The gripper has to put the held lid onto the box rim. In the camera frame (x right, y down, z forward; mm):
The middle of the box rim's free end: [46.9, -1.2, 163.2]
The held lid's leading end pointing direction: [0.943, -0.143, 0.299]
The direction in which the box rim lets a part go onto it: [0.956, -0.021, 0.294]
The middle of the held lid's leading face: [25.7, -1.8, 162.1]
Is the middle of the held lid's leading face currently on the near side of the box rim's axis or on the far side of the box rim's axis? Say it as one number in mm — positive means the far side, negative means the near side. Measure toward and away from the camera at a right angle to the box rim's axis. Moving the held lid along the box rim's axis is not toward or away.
5.1
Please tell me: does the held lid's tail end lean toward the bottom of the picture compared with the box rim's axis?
yes
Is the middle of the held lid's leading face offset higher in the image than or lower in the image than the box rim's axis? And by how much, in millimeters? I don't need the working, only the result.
1.1 mm higher
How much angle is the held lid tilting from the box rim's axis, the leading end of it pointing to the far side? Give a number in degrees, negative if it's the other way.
0
